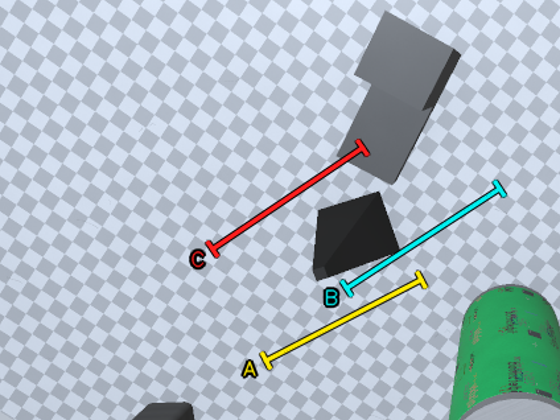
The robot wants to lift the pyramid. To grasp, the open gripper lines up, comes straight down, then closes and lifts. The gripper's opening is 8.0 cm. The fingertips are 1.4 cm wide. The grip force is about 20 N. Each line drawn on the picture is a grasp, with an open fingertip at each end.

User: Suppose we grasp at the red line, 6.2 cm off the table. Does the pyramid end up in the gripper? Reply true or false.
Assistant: false
